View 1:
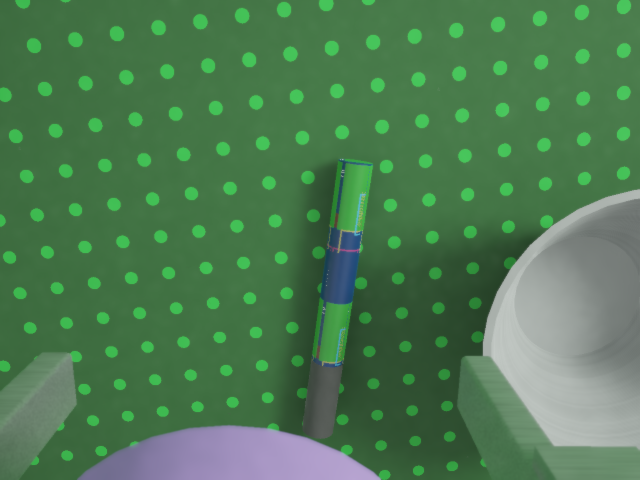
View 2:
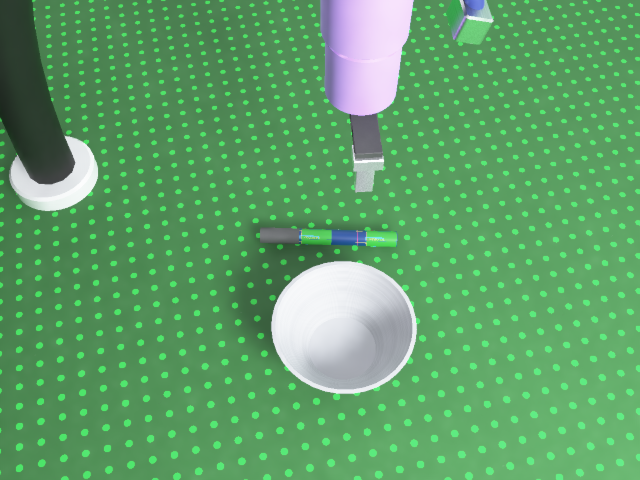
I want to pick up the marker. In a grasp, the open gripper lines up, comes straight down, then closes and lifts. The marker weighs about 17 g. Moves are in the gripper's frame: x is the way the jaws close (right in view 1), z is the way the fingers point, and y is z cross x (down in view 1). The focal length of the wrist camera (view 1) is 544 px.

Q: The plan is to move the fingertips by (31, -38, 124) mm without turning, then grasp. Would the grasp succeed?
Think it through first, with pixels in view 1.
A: Open fingertips: (247, 171) and (459, 175)
Their height above the table: 6 mm
Way in: clear.
The fingers overlap it by 11 mm from their tips.
Width at the pads: 16 mm
Once gripped, the pads press on it head-on.
Weight: about 17 g
Center of mass: (335, 304), 65 mm horizontally from the middle of where it's gripped
The pads can hold that.
Answer: Yes.

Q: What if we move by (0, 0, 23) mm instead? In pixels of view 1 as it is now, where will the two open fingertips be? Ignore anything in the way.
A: (108, 339) and (437, 342)

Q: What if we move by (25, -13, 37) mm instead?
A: (198, 284) and (505, 288)

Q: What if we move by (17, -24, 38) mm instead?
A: (175, 250) and (486, 253)

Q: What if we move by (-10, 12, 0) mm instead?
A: (41, 419) and (415, 421)

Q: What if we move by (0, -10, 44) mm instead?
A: (129, 283) and (425, 286)
